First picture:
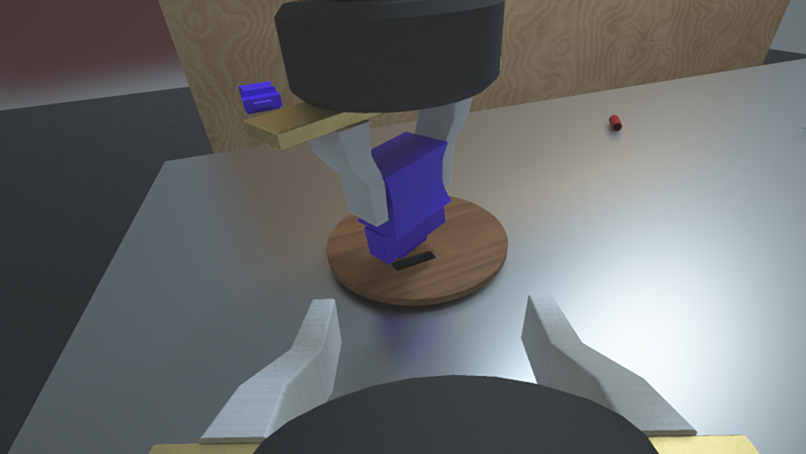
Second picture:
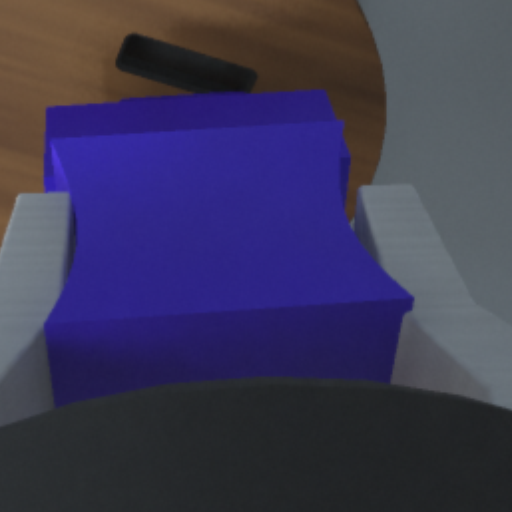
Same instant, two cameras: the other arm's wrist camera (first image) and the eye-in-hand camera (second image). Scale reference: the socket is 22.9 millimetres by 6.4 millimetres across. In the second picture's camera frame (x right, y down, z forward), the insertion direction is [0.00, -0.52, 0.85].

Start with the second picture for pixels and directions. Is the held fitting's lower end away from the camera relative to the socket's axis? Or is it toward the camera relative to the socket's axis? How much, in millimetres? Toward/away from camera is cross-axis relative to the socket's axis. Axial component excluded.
away, 3.0 mm
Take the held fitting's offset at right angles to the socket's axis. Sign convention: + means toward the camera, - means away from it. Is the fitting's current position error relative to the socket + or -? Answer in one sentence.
The error is -.
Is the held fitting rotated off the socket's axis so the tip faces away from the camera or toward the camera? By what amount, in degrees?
toward, 2 deg
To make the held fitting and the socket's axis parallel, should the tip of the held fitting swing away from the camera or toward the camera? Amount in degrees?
away, 2 deg
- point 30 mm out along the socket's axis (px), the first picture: (411, 214)
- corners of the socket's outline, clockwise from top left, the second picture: (130, 36), (254, 74), (240, 102), (118, 65)
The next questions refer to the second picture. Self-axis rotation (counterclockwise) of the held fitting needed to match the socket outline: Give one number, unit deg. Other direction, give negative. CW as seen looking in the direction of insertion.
-22
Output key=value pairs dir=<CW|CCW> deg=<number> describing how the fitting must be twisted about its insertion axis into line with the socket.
dir=CW deg=22
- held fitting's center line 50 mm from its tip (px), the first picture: (398, 164)
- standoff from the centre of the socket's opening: 7.0 mm
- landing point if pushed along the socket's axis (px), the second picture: (181, 84)
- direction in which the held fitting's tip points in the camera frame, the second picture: [-0.06, -0.54, 0.84]
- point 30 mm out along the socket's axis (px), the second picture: (193, 181)
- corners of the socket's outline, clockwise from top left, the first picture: (392, 263), (429, 251), (434, 257), (397, 270)
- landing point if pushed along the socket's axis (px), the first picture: (411, 257)
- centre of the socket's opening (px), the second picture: (186, 70)
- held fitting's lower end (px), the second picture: (182, 107)
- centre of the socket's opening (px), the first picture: (413, 260)
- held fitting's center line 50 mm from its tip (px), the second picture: (221, 347)
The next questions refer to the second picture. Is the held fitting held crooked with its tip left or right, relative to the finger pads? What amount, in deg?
left, 4 deg
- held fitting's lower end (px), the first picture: (410, 247)
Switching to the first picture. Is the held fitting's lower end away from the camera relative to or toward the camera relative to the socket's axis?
away
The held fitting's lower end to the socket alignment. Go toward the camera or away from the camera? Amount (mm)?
toward, 2.9 mm
